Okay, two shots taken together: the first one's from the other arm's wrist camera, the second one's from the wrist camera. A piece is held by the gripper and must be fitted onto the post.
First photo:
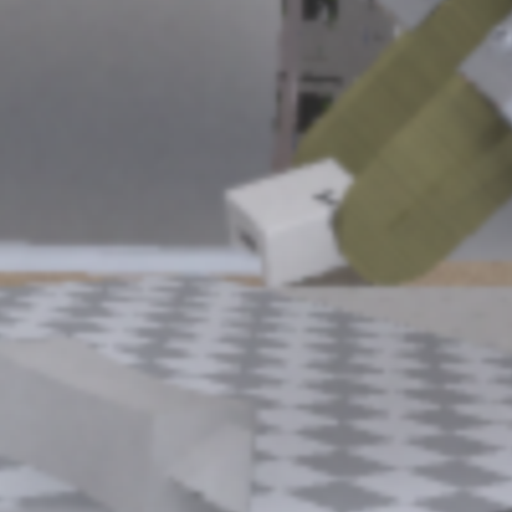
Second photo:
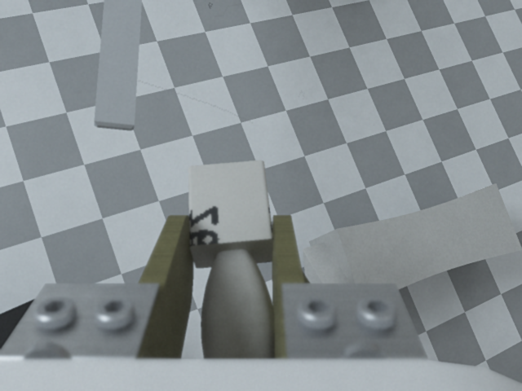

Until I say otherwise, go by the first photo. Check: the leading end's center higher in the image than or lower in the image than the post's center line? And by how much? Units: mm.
3.4 mm higher

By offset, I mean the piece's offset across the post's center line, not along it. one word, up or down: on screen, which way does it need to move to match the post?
down

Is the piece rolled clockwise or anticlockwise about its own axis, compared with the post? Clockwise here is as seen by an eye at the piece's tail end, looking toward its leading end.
anticlockwise

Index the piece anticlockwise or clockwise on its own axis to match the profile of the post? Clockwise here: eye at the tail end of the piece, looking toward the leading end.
clockwise

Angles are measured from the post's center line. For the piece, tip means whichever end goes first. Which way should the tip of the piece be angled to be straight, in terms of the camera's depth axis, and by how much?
Toward the camera, 2.9°

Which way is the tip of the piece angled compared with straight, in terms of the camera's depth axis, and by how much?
Away from the camera, 2.9°

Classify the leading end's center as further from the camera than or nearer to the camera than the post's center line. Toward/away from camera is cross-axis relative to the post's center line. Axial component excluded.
further

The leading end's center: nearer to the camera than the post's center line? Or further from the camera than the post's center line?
further

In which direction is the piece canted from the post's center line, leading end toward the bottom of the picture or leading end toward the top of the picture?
down

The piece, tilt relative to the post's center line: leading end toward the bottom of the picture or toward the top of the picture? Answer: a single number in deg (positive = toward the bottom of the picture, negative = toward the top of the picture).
17.6

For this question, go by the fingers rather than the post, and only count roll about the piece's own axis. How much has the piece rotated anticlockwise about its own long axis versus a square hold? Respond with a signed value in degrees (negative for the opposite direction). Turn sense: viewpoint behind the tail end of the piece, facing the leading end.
0.8
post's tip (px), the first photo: (252, 261)
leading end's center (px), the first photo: (247, 240)
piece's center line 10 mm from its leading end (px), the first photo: (302, 222)
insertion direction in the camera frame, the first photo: [-0.99, -0.02, -0.12]
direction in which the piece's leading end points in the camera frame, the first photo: [-0.96, 0.28, -0.07]
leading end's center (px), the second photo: (227, 176)
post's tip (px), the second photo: (114, 128)
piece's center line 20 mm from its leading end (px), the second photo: (233, 255)
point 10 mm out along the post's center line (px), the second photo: (110, 172)
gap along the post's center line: 8.7 mm
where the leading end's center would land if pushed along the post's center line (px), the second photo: (227, 140)
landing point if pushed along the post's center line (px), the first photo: (197, 239)

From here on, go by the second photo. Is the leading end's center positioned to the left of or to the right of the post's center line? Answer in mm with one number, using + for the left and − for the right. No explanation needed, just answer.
-25.2

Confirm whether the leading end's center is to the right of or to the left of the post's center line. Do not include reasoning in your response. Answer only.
right

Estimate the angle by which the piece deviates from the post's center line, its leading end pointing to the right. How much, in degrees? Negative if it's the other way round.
-1.9

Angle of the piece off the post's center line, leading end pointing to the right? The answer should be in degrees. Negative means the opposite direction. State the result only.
-1.9

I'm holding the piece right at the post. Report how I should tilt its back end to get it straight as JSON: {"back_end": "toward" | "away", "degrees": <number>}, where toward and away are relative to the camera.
{"back_end": "away", "degrees": 17.8}

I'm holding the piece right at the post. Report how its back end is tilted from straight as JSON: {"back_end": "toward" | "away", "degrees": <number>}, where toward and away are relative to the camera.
{"back_end": "toward", "degrees": 17.8}
